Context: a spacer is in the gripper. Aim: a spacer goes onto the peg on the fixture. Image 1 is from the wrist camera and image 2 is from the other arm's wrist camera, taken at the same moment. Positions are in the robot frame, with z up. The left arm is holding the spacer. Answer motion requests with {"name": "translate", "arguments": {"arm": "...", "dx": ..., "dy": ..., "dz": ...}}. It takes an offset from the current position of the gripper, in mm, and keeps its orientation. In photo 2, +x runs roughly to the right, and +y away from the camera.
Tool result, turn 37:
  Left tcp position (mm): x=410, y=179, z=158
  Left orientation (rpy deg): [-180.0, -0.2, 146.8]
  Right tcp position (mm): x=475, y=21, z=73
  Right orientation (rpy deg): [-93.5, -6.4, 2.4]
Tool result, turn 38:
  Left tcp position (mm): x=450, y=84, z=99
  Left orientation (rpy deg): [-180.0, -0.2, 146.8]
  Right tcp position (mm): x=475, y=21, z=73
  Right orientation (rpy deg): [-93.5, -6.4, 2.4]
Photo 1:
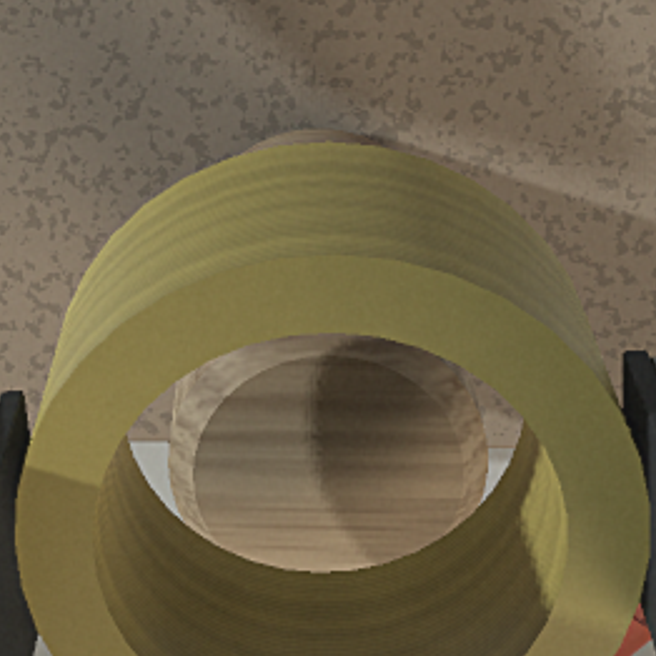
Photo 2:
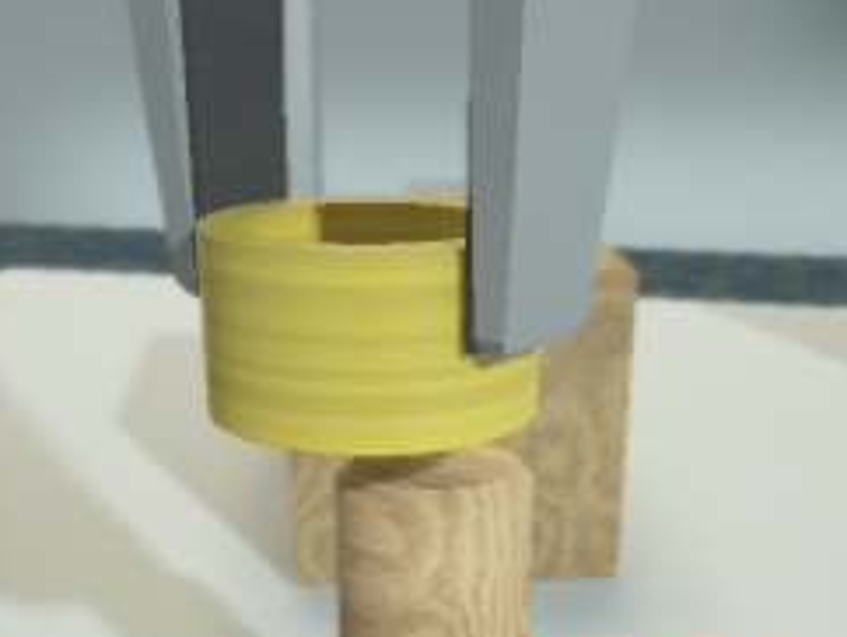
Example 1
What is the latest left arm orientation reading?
[-180.0, -0.2, 146.8]

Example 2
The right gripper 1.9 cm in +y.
{"name": "translate", "arguments": {"arm": "right", "dx": 0, "dy": 19, "dz": 0}}
